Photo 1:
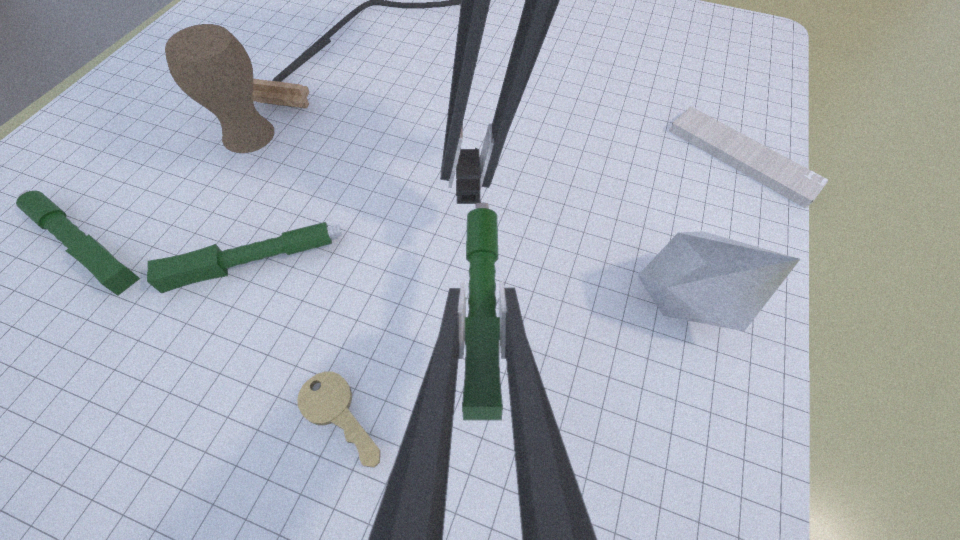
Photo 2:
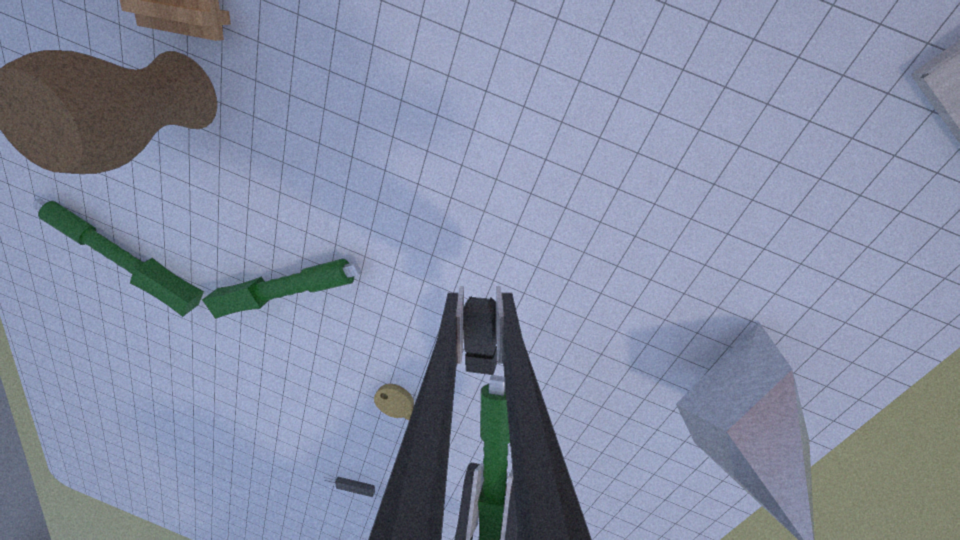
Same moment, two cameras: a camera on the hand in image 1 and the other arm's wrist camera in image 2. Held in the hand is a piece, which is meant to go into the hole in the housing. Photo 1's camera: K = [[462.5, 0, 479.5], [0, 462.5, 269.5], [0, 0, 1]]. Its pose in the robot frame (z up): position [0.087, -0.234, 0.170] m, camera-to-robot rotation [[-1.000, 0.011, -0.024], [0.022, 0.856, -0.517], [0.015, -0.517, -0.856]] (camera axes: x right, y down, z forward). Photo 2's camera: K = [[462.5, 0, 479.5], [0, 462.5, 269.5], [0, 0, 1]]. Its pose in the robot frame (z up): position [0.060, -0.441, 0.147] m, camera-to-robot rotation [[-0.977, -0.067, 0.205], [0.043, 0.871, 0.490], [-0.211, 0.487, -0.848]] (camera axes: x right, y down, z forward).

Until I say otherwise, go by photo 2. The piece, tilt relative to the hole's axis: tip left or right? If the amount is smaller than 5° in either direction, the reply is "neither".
neither

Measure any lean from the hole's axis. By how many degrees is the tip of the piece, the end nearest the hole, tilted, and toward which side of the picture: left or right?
2.1° to the right

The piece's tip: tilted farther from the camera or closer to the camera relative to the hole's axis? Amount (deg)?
Farther, 2.7°

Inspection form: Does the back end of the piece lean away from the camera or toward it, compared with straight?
The back end leans 2.7° toward the camera.

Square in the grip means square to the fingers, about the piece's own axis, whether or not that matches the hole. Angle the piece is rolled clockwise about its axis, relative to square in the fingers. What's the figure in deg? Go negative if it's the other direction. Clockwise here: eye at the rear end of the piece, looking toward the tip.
0.0

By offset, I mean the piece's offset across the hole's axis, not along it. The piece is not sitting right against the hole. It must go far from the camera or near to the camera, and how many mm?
Far from the camera, by 1 mm.

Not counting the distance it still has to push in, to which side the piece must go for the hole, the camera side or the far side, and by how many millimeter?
To the far side, 1 mm.
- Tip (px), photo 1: (482, 205)
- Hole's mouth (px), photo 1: (468, 198)
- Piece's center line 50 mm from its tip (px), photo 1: (482, 326)
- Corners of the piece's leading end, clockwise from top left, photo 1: (475, 203), (488, 203), (488, 208), (475, 208)
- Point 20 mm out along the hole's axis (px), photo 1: (469, 241)
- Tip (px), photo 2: (497, 378)
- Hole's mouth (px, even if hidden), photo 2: (481, 367)
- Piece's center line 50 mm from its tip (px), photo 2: (494, 493)
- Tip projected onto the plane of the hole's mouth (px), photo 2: (497, 368)
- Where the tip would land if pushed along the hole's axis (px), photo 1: (481, 198)
